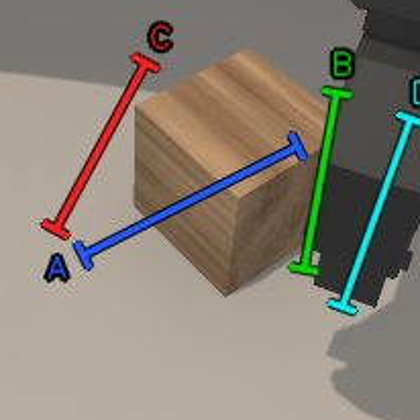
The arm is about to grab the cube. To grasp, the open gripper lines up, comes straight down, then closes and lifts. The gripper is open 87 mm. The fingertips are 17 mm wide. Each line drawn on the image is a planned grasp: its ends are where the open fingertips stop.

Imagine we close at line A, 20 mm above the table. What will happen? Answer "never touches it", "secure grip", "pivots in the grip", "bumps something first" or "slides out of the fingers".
secure grip
